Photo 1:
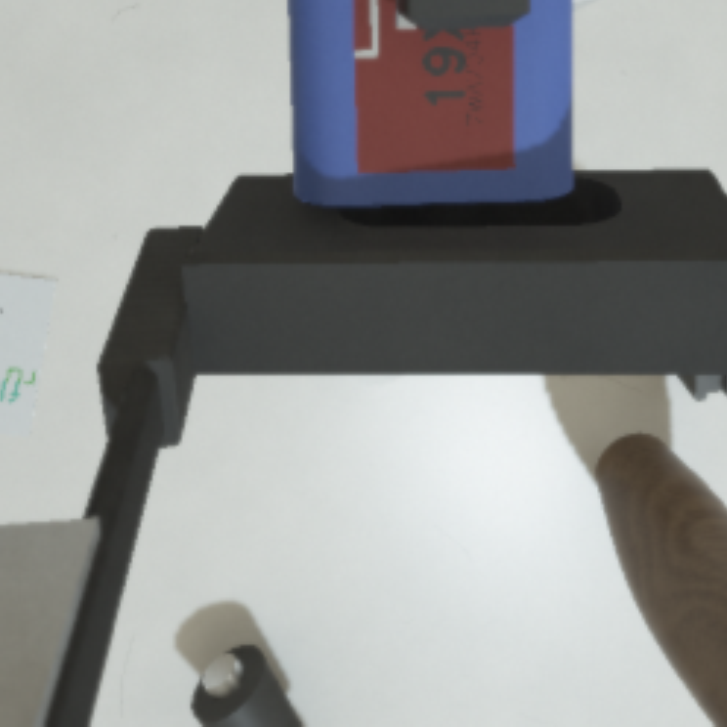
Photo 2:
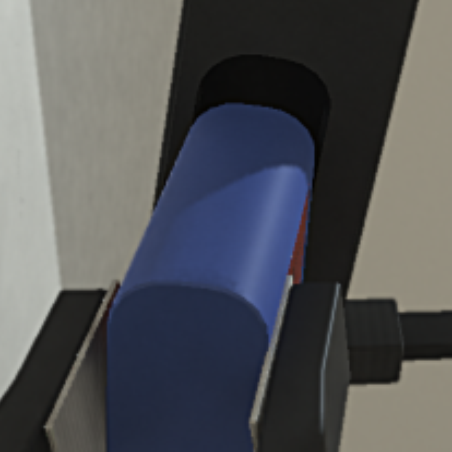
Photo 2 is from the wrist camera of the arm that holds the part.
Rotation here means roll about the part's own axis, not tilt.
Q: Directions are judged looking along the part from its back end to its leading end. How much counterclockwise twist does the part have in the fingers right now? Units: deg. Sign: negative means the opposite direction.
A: -10

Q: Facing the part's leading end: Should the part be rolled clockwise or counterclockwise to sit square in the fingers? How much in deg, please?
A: 10 deg clockwise
